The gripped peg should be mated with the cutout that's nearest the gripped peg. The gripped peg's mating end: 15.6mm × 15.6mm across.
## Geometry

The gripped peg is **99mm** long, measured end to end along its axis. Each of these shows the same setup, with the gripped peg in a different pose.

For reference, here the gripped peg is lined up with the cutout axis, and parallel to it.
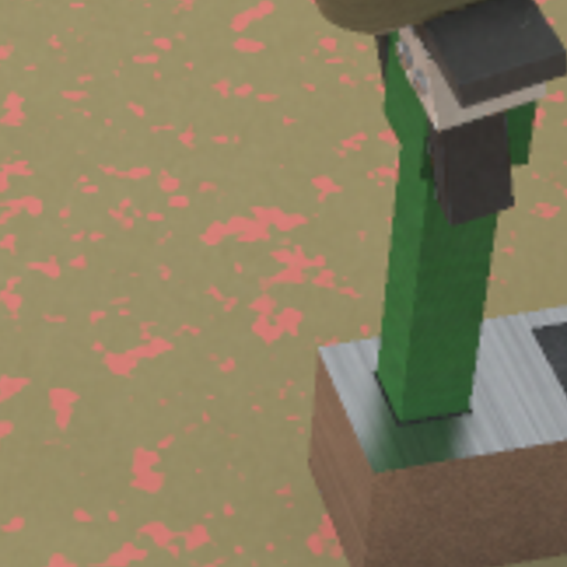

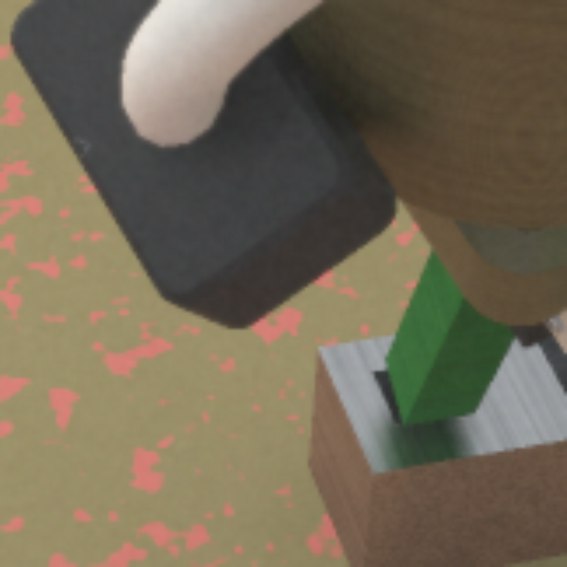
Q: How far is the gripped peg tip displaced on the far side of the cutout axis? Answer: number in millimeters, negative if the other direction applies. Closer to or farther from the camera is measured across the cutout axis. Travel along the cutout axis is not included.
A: -3.8
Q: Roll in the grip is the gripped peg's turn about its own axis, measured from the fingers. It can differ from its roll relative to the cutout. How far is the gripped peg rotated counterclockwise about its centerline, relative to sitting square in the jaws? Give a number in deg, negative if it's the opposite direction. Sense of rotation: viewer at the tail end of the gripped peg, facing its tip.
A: -17
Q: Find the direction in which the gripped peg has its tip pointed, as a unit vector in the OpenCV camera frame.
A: [-0.06, 0.44, 0.89]
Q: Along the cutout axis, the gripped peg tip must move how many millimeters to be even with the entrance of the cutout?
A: 5.5 mm

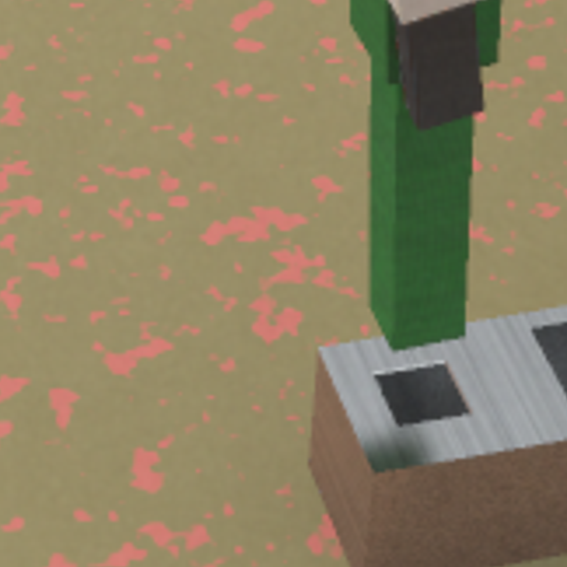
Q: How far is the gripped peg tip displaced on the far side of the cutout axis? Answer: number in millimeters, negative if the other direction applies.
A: -1.0
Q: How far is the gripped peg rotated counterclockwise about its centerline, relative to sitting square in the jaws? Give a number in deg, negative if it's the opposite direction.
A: 0
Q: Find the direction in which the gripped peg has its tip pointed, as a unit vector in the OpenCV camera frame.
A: [0.08, 0.77, 0.64]
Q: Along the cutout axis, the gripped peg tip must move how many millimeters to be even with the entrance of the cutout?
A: 21.0 mm
